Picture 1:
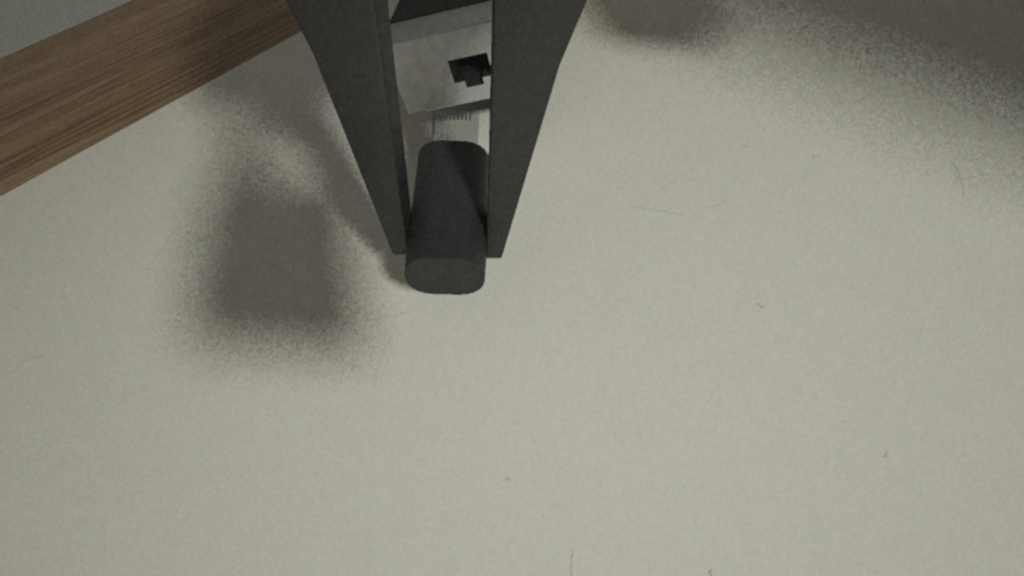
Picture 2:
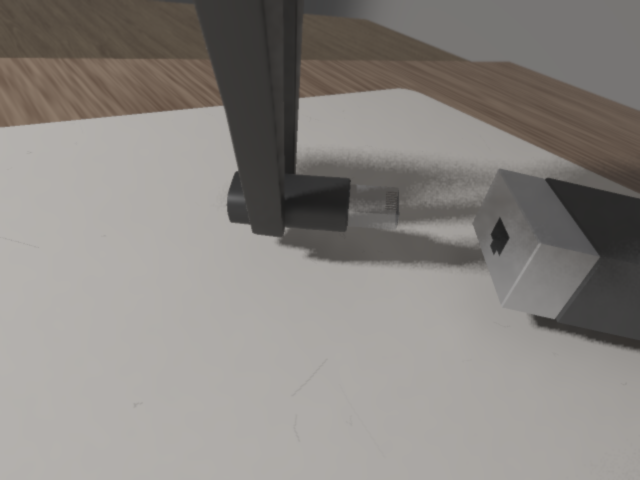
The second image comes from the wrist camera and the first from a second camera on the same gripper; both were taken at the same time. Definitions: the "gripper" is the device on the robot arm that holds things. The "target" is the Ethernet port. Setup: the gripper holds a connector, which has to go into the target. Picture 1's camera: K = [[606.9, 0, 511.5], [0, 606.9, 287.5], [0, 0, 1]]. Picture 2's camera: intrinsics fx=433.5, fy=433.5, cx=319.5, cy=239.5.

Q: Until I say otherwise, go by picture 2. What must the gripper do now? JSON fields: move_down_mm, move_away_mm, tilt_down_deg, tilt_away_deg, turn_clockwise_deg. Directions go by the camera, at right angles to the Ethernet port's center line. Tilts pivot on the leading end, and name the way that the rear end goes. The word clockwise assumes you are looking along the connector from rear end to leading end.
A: {"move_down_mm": 1.4, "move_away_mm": 0.3, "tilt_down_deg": -9, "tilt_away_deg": -5, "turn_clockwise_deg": -16}
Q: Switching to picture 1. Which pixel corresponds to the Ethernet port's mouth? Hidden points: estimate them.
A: (470, 68)
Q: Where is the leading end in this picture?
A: (457, 119)
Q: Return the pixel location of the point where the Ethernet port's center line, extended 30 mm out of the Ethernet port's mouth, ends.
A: (461, 118)
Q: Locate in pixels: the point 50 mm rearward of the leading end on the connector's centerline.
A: (445, 273)
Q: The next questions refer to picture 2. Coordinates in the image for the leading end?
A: (397, 208)
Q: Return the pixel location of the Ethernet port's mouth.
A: (499, 235)
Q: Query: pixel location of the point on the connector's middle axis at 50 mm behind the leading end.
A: (237, 196)
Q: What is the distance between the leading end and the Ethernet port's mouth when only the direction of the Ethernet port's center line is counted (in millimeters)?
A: 32.9 mm
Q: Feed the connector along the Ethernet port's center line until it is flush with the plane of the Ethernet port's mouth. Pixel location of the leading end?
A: (501, 231)
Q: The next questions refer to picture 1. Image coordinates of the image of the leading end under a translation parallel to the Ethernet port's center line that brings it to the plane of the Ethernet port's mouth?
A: (467, 64)
